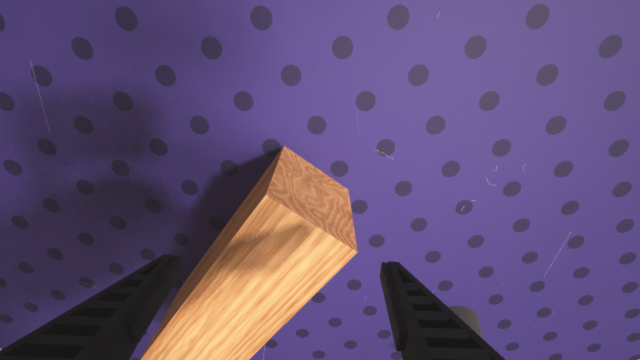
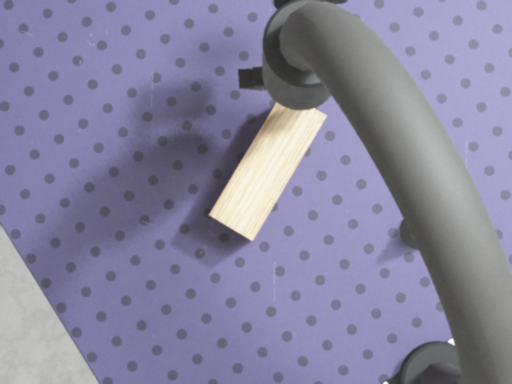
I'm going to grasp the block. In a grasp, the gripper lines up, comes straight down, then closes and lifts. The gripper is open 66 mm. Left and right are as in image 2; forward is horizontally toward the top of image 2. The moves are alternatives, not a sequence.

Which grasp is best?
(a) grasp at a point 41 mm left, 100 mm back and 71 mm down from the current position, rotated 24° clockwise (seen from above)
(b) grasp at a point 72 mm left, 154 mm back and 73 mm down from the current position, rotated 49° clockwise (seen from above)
(a)

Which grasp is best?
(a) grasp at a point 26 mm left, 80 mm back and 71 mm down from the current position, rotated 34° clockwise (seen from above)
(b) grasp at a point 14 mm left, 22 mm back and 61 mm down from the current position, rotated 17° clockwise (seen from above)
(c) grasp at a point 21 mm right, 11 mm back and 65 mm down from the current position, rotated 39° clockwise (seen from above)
(a)

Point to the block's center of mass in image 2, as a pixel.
(267, 168)
